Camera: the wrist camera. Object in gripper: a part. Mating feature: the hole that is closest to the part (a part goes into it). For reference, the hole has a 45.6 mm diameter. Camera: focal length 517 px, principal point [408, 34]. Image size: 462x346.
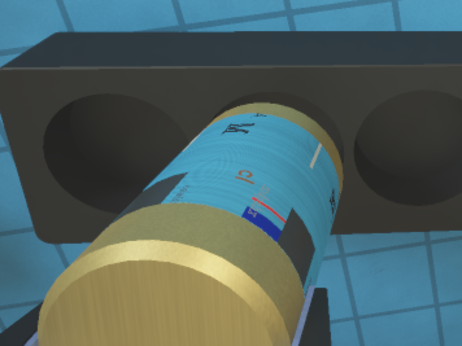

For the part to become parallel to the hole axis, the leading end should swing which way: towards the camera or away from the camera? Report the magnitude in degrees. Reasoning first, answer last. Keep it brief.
Leading end at [269, 170]
50 mm back along its center line: [193, 302]
If it were straight, that would be at [223, 330]
The difference has a component of 19.8 px towards the camera
At about 3.98 px/mm, that's 19.8 / 3.98 = 5.0 mm
Its tail end leans asin(5.0 / 50) = 6° that way, so its leading end points away from the camera
So: Towards, 6 degrees
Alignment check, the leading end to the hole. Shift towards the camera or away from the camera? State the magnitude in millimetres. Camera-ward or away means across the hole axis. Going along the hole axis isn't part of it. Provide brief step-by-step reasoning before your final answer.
Leading end at [269, 170], hole at [274, 153]
Gap along the axis ≈ 23.5 mm
Pushed straight in, it lands at [282, 126]
Its miss has a component of 28.5 px towards the camera
Scale that way ≈ 2.65 px/mm
Offset = 28.5 / 2.65 = 10.8 mm
So: Away, 10.8 mm
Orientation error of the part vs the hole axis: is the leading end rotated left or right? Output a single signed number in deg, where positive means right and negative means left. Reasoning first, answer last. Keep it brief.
Leading end at [269, 170]
50 mm back along its center line: [193, 302]
If it were straight, that would be at [223, 330]
The difference has a component of 36.4 px left
At about 5.52 px/mm, that's 36.4 / 5.52 = 6.6 mm
Its tail end leans asin(6.6 / 50) = 8° that way, so its leading end points right
So: 8
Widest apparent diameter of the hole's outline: 142 px
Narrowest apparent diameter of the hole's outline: 117 px
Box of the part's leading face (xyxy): [202, 107, 336, 230]
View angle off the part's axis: 32 degrees
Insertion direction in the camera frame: [-0.08, -0.36, 0.93]
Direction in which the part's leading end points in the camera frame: [0.02, -0.23, 0.97]
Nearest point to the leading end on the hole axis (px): [260, 201]
